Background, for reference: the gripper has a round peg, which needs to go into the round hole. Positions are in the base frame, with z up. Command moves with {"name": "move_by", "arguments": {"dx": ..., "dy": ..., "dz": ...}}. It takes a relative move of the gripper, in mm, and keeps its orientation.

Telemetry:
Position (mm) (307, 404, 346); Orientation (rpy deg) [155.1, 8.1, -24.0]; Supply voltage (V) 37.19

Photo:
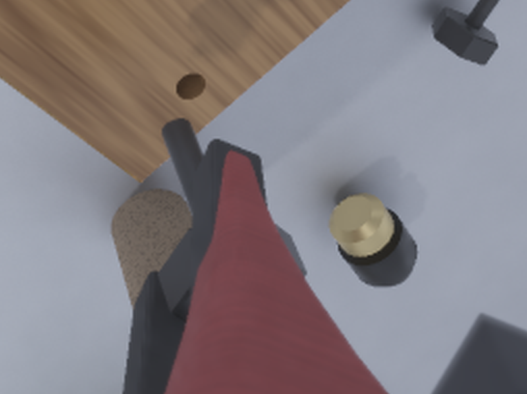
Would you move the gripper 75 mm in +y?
{"name": "move_by", "arguments": {"dx": 0, "dy": 75, "dz": 0}}
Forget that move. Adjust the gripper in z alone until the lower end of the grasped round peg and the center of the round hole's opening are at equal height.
{"name": "move_by", "arguments": {"dx": 0, "dy": 0, "dz": -15}}
